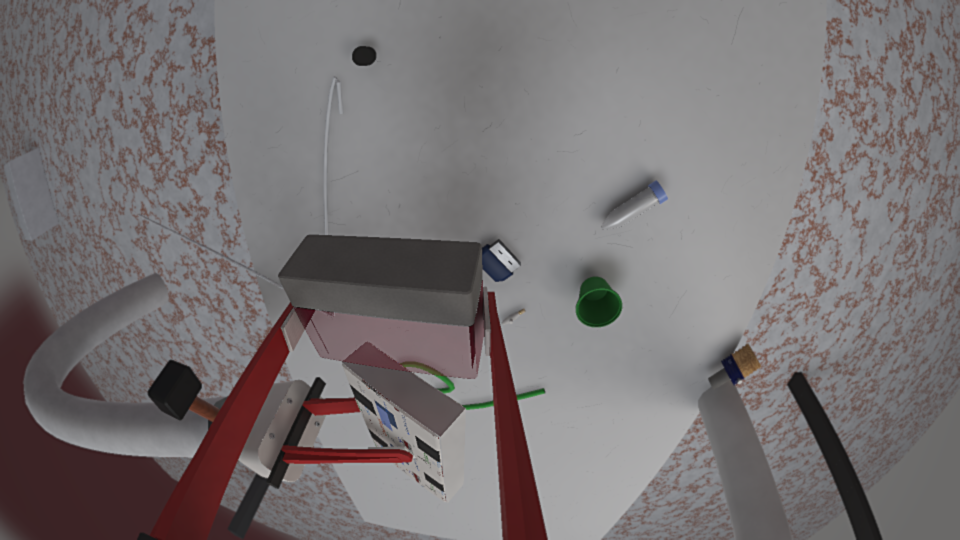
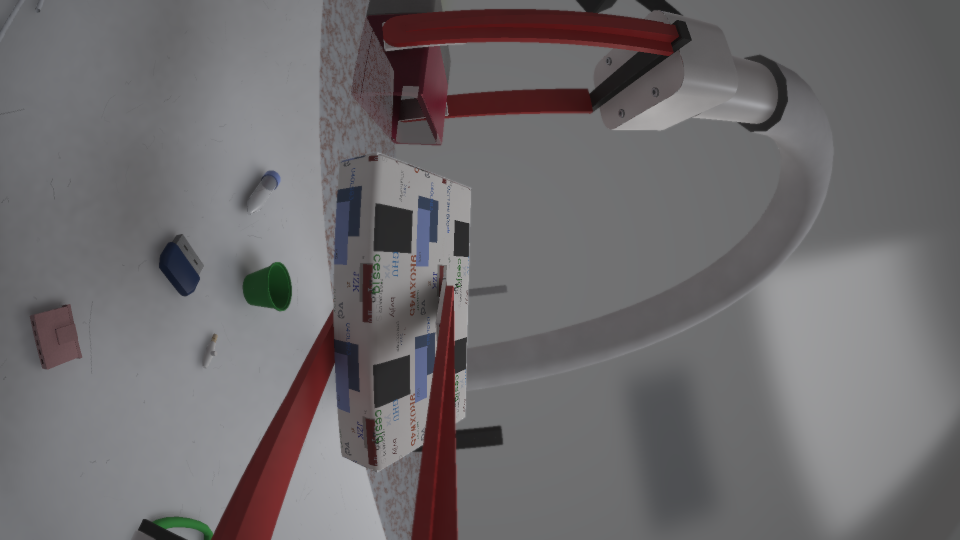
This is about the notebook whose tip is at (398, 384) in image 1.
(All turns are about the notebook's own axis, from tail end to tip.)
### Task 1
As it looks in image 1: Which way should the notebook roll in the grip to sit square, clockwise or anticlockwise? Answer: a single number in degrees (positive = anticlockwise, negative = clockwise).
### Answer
+27.1
